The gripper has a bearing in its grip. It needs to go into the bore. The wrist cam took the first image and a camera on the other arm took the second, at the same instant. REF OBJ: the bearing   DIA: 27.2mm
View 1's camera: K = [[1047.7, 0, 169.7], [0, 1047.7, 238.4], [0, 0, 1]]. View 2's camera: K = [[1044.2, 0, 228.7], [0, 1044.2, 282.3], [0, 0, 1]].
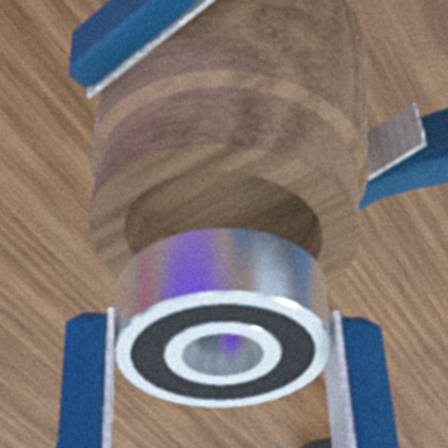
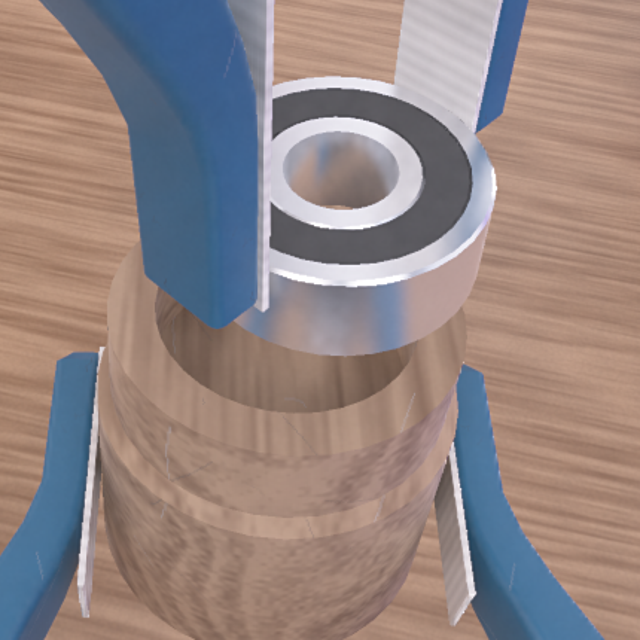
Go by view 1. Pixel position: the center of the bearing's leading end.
(220, 292)
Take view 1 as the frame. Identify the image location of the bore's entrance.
(222, 237)
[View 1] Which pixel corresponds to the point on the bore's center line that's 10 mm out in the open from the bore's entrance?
(218, 295)
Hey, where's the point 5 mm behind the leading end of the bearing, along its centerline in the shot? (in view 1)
(221, 325)
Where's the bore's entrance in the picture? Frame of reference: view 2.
(287, 308)
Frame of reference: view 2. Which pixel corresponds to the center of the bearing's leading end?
(334, 242)
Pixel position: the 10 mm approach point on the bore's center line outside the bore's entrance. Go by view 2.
(296, 239)
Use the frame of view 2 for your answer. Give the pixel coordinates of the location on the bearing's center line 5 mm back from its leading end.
(337, 205)
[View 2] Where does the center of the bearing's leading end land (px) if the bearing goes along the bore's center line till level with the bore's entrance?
(319, 334)
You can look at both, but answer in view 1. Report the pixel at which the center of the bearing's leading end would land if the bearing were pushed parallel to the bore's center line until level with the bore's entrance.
(226, 216)
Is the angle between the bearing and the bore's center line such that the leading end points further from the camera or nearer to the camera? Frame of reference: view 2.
further
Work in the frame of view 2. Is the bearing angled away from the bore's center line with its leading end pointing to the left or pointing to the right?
right
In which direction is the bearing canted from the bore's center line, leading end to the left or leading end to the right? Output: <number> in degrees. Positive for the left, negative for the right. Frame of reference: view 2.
-3
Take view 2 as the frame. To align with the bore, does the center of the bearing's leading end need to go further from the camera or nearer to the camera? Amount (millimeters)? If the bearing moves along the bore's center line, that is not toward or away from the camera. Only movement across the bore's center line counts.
3.0 mm further
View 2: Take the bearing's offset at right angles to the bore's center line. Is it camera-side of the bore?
Yes.
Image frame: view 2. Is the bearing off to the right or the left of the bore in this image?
The right
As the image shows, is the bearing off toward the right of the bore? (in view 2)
Yes
